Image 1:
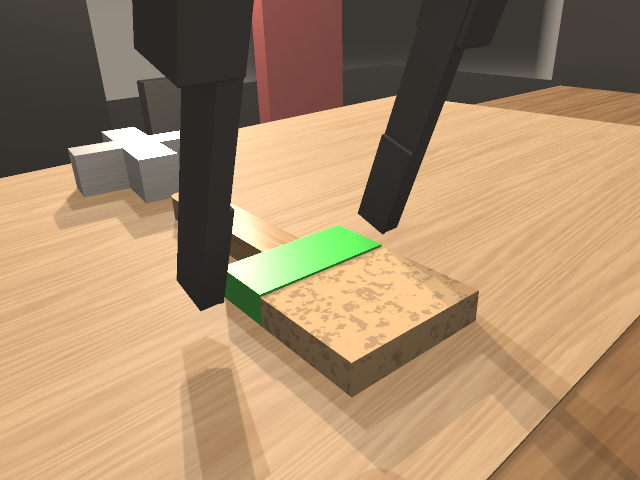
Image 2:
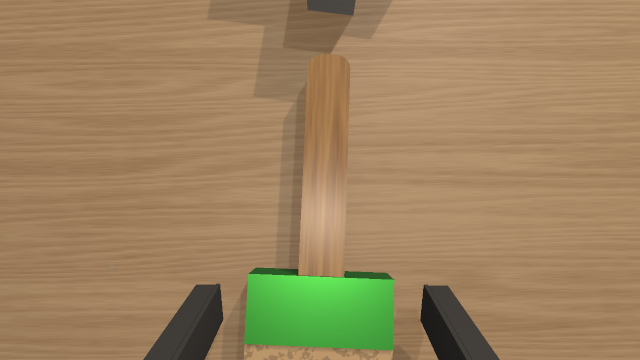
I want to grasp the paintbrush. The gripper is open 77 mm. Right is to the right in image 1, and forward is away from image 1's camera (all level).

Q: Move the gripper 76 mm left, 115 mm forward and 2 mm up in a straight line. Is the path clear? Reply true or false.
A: true
